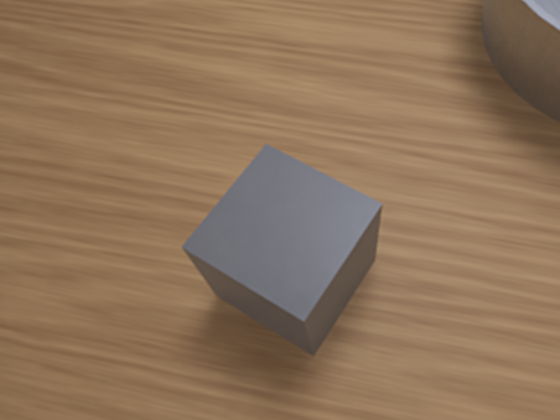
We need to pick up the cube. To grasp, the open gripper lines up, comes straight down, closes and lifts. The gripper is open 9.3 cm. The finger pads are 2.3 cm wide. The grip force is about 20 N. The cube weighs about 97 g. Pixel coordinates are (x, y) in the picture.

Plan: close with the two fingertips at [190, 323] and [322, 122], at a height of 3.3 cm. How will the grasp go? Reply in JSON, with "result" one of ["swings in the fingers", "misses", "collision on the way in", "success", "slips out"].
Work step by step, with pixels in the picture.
Way in: clear.
The fingers overlap it by 1.5 cm from their tips.
Width at the pads: 4.9 cm
Once gripped, the pads press on it head-on.
Weight: about 97 g
Center of mass: [290, 254], 1.7 cm horizontally from the middle of where it's gripped
The pads can hold that.
Answer: {"result": "success"}
